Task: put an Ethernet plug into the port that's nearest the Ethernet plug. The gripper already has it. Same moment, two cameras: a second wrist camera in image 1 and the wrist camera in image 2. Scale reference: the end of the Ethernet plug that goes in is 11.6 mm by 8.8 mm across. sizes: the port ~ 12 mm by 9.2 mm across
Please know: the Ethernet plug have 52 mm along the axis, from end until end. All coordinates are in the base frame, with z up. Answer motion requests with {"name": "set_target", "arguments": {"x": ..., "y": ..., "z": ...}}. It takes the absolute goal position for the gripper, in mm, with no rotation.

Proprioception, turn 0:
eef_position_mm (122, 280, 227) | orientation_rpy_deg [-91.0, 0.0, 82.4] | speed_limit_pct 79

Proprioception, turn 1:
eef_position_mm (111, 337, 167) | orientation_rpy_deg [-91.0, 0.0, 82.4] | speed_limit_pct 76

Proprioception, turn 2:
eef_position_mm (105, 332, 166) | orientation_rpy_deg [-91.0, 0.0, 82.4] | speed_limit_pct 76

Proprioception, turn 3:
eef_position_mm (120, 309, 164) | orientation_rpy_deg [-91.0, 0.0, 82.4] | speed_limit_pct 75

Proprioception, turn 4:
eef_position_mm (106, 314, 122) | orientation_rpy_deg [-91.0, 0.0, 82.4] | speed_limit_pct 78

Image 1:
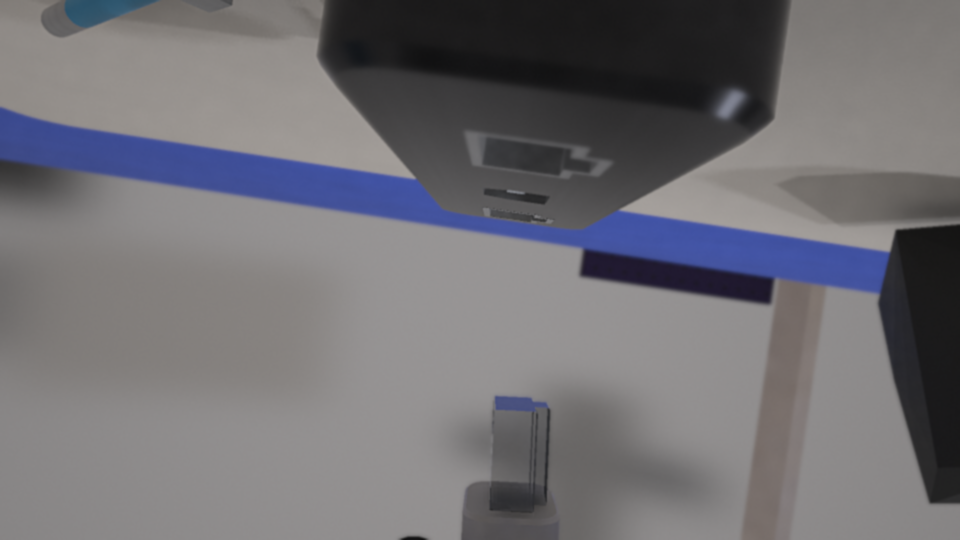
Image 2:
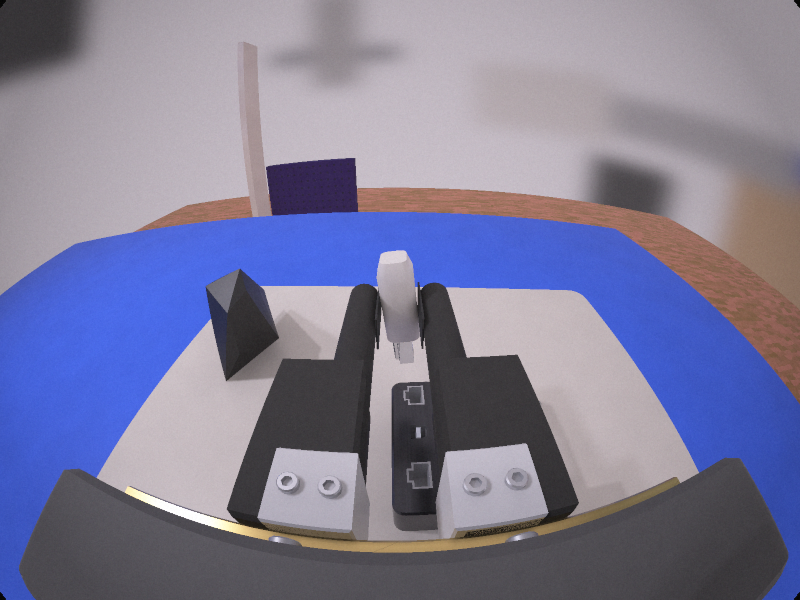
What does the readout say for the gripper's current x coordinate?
106 mm
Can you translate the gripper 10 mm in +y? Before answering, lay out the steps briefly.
Now at (106, 314, 122)
Move by (0, 10, 0)
x: 106 + 0 = 106
y: 314 + 10 = 324
z: 122 + 0 = 122
So: {"name": "set_target", "arguments": {"x": 106, "y": 324, "z": 122}}
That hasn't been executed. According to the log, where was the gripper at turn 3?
(120, 309, 164)
